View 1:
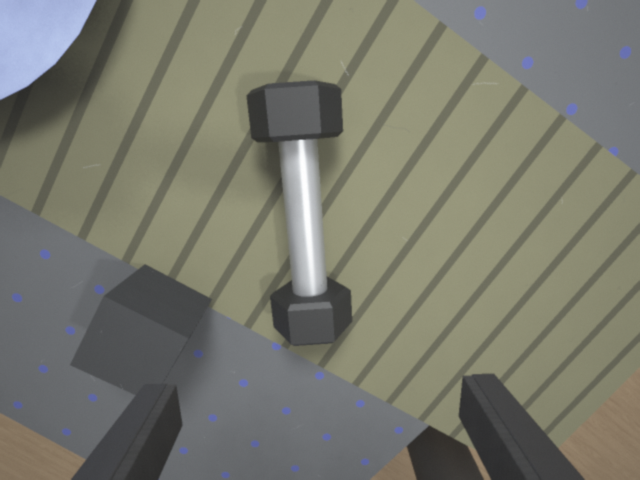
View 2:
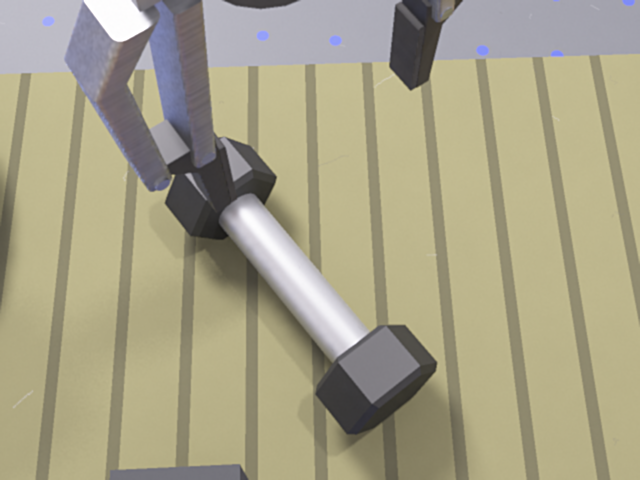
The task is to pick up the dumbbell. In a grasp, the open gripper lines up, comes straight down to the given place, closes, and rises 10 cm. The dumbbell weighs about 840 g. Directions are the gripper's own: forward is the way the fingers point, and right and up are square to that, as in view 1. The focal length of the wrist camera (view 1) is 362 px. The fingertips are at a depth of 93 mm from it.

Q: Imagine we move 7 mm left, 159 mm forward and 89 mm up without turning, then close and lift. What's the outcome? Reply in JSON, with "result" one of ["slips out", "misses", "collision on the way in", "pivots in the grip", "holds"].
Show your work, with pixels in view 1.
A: Open fingertips: (241, 95) and (359, 92)
Their height above the table: 19 mm
Way in: clear.
The fingers overlap it by 30 mm from their tips.
Width at the pads: 56 mm
Once gripped, the pads press on it head-on.
Weight: about 840 g
Center of mass: (304, 218), 78 mm horizontally from the middle of where it's gripped
That's more twist than the pads can resist.
Answer: {"result": "pivots in the grip"}
